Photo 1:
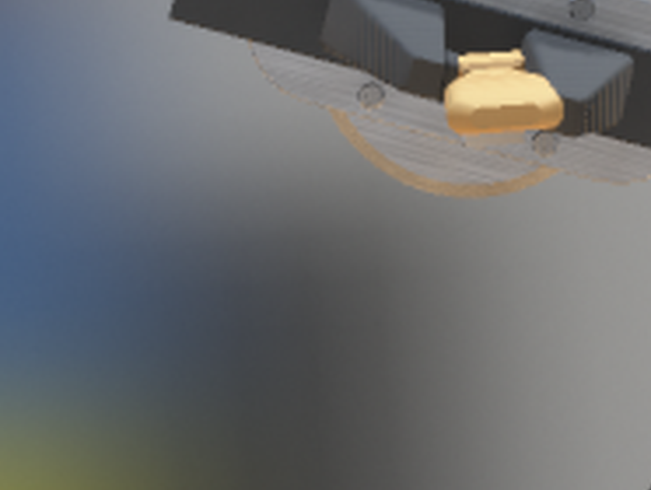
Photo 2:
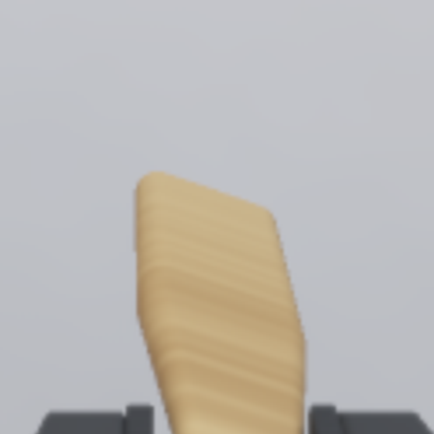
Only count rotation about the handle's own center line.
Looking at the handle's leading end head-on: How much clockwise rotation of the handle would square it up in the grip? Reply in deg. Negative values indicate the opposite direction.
20
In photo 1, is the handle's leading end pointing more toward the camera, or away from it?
Toward
